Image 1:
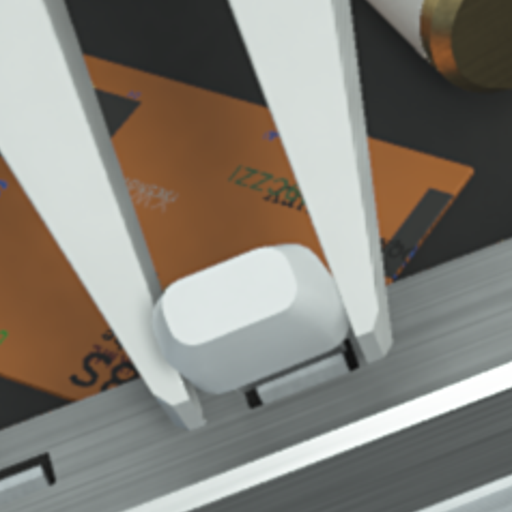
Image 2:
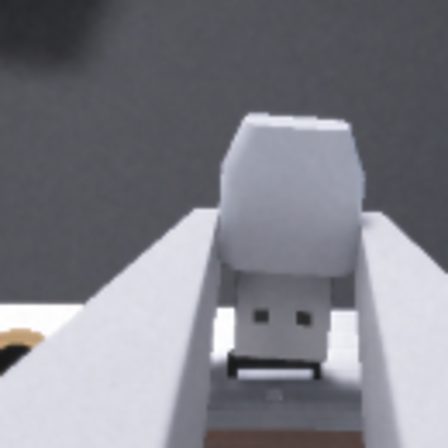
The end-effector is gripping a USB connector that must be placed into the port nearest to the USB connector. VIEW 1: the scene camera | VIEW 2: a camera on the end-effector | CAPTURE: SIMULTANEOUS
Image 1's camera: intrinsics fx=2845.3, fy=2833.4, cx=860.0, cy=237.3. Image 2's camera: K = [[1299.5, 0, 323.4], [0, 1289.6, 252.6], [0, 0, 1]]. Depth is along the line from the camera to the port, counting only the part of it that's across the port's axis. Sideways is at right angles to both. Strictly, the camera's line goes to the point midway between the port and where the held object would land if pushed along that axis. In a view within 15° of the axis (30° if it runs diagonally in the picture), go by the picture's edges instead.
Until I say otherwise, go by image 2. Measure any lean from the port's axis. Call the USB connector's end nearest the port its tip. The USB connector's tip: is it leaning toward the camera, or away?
toward
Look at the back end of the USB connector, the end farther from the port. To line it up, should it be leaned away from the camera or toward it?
Toward it
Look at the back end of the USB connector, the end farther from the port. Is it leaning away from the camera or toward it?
Away
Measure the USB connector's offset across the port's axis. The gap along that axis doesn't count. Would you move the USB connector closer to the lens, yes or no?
No
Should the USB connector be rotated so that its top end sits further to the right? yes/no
no
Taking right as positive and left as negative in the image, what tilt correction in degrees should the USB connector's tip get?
3.4°
